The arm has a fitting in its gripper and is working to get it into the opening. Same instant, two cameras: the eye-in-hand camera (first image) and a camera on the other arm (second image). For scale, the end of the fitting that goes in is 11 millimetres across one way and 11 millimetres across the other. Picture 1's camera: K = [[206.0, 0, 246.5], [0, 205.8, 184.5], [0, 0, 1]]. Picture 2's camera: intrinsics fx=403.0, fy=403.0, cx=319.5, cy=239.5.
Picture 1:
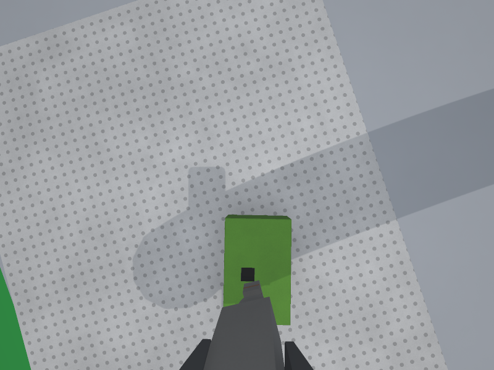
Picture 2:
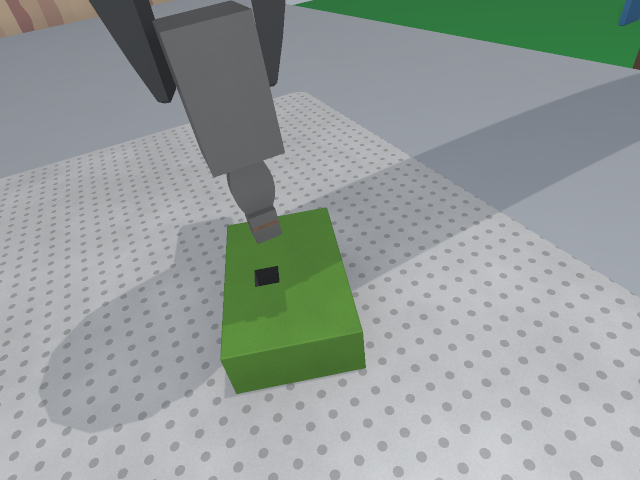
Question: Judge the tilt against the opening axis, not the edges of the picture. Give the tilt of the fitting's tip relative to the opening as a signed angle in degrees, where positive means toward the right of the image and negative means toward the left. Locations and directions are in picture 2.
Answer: +2.1°
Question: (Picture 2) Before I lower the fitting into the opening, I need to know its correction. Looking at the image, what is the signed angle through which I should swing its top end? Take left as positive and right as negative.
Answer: -2.1°
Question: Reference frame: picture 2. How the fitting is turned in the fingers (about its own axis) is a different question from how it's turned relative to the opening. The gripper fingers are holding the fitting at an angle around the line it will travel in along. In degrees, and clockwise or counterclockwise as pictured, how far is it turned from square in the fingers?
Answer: 15.5 degrees, counterclockwise
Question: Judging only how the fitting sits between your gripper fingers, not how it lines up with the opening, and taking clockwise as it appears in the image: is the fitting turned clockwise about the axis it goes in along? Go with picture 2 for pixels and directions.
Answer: No
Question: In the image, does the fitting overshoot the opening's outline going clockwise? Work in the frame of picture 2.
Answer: No.
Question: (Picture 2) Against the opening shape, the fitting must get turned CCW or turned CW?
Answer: CW
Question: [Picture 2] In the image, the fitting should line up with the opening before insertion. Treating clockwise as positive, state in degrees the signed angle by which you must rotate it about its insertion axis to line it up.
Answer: +15.5°
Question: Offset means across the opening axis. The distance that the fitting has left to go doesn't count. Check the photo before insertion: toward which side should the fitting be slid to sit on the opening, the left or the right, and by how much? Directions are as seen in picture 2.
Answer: The left, 4.7 mm
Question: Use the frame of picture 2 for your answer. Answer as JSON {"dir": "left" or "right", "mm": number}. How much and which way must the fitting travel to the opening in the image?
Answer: {"dir": "left", "mm": 4.7}
